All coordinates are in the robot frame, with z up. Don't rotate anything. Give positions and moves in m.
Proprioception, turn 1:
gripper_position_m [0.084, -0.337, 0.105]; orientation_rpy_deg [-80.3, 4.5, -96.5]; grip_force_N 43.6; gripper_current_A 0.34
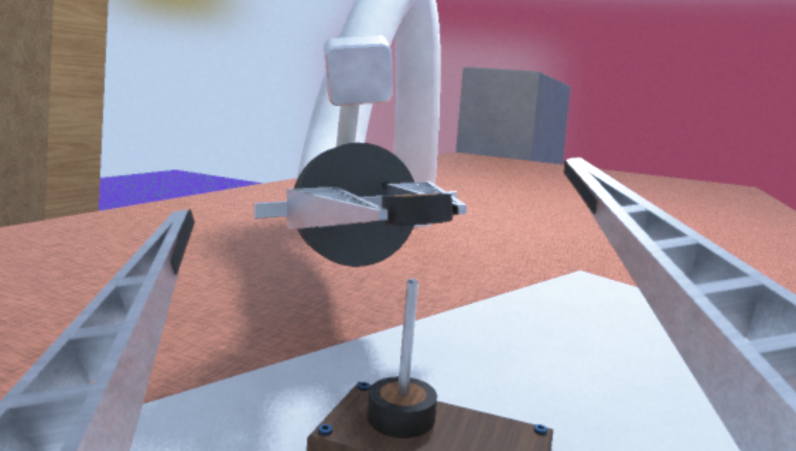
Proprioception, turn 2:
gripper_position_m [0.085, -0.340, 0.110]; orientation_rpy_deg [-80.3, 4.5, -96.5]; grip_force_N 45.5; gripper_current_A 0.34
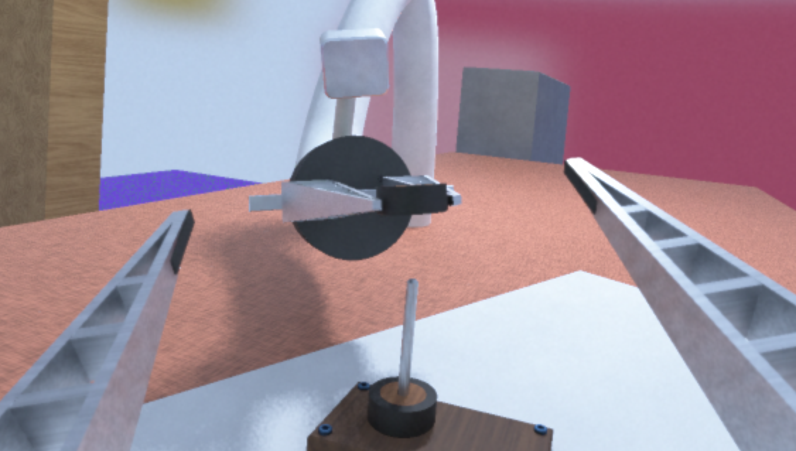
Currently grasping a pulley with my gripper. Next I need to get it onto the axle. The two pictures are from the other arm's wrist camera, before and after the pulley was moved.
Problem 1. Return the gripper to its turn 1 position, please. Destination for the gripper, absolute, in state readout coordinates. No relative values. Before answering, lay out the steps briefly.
Now at [0.085, -0.340, 0.110]
Move by [-0.001, 0.003, -0.005]
x: 0.085 - 0.001 = 0.084
y: -0.340 + 0.003 = -0.337
z: 0.110 - 0.005 = 0.105
=> [0.084, -0.337, 0.105]
